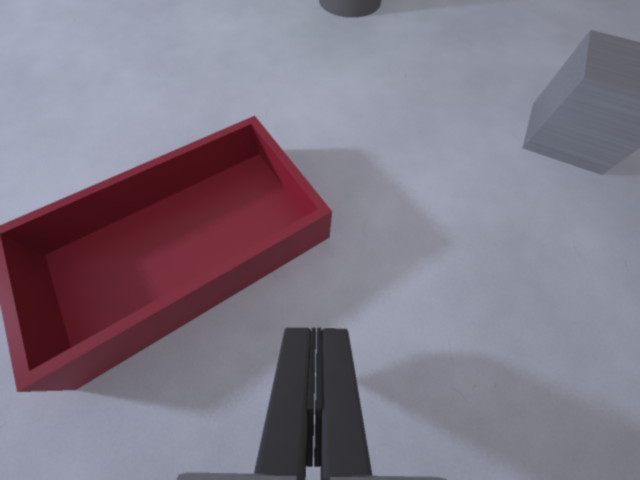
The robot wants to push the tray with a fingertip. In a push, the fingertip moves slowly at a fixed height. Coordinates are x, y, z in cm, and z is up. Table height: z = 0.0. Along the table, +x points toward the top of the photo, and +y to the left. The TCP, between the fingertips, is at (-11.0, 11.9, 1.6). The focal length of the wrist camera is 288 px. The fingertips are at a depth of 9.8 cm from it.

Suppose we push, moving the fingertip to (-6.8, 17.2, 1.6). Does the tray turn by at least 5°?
No

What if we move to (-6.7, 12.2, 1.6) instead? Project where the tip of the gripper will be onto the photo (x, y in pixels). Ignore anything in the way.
(308, 237)
